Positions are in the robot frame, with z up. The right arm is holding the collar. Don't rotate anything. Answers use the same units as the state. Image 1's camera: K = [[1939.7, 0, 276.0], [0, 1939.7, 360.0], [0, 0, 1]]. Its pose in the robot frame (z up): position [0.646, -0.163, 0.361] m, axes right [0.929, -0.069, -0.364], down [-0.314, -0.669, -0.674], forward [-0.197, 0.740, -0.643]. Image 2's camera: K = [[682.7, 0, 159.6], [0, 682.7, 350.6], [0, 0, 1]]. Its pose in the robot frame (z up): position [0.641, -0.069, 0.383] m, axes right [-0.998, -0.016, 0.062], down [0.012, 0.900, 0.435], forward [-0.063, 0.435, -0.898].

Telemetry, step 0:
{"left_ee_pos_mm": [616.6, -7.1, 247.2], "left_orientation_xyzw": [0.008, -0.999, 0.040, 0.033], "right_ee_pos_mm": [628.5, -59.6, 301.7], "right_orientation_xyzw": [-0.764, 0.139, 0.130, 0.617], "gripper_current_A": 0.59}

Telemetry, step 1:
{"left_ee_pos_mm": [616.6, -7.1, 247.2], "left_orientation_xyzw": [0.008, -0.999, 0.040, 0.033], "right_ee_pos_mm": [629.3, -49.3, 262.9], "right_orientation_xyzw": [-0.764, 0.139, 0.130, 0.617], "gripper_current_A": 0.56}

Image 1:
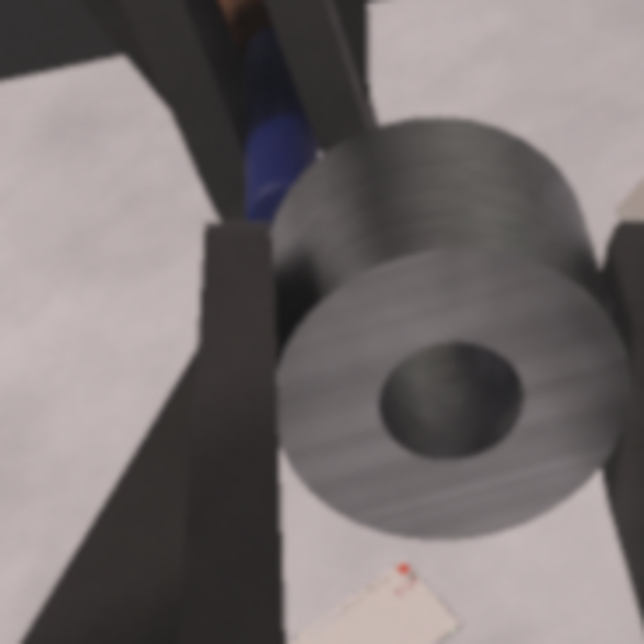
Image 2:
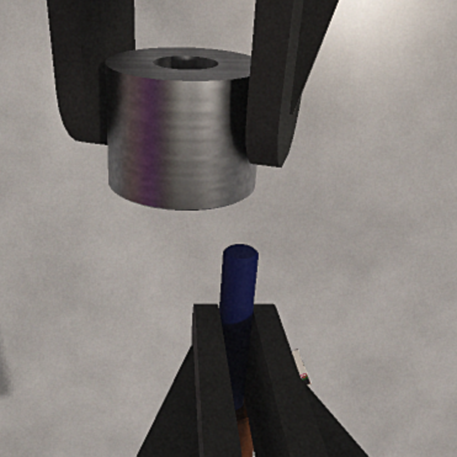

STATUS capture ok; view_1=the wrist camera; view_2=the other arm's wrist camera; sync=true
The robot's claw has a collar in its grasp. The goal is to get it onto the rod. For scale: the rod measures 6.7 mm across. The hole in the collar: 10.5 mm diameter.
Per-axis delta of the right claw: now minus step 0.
[0.8, 10.3, -38.8]
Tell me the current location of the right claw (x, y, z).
[629.3, -49.3, 262.9]
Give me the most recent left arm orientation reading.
[0.008, -0.999, 0.040, 0.033]
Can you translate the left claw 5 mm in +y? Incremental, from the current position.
[0.0, 5.0, 0.0]
